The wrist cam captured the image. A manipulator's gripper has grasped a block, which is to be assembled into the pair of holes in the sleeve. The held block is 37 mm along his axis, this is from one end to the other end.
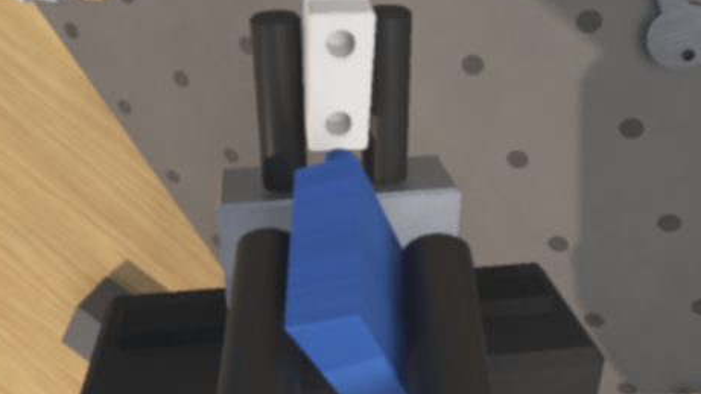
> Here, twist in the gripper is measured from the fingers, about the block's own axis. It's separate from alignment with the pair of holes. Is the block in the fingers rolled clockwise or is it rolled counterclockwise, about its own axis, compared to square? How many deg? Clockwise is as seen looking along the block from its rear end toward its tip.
Counterclockwise, 23°
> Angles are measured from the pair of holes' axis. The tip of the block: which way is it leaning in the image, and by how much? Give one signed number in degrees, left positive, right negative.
-9°
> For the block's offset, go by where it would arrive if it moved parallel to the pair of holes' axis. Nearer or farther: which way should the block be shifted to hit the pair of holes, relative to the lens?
Nearer
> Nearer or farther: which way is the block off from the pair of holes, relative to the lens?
Farther
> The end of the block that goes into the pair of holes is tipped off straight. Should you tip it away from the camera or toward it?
away
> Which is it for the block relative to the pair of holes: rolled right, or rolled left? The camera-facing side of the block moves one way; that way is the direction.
Left
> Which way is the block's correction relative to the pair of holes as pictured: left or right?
Right
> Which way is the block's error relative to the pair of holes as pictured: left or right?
Left
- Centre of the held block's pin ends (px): (356, 189)
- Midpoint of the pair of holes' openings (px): (340, 86)
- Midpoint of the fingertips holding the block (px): (353, 249)
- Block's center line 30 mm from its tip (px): (359, 336)
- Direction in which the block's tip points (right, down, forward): [0.02, -0.76, 0.66]
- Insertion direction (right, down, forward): [-0.10, -0.59, 0.80]
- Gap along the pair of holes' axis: 27.6 mm
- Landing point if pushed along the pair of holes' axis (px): (339, 115)
